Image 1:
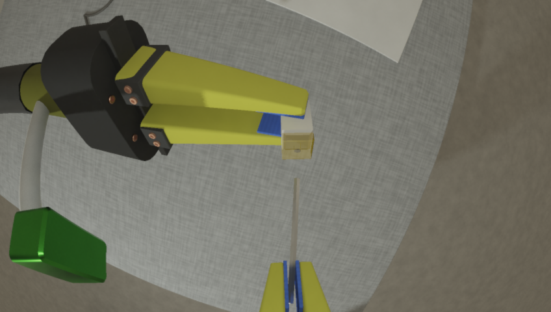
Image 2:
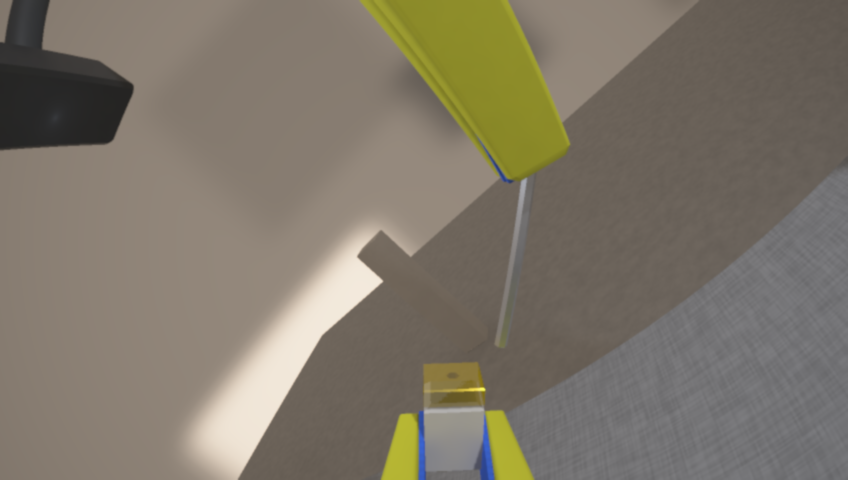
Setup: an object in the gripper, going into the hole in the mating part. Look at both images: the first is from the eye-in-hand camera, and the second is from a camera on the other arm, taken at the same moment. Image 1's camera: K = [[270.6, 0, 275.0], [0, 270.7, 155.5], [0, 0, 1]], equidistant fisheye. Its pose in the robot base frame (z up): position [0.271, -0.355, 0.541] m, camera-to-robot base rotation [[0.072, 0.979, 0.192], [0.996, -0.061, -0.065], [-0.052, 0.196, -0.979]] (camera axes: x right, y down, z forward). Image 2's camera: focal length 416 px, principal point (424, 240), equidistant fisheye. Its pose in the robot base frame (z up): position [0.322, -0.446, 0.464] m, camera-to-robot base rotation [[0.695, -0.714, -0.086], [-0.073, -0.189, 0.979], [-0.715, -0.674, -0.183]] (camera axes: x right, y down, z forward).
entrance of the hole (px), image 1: (297, 150)
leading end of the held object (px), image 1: (296, 178)
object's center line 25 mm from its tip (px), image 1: (294, 228)
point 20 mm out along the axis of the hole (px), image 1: (300, 188)
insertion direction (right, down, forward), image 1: [-0.01, -0.82, 0.57]
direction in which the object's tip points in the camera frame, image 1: [0.07, -0.89, 0.46]
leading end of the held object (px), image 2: (500, 345)
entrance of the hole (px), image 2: (452, 375)
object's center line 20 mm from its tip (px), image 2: (514, 270)
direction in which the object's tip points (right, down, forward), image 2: [-0.10, 0.96, 0.27]
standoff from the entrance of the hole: 8.1 mm
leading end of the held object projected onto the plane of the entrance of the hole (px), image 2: (499, 373)
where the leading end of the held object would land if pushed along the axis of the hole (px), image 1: (296, 164)

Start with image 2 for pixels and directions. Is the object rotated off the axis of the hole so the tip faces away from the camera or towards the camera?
away

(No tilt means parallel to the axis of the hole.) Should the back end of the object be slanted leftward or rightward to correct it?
It should be slanted leftward.

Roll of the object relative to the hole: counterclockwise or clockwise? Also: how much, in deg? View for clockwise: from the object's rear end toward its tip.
Can't tell exactly from this view: somewhere between 7.0 degrees clockwise and 28.0 degrees counterclockwise. A closer look or another angle would help.

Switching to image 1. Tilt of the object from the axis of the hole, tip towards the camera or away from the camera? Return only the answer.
towards

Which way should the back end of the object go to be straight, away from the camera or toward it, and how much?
Toward the camera, 6.5 degrees.

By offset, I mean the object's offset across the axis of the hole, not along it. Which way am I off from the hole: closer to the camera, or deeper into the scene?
Deeper into the scene.
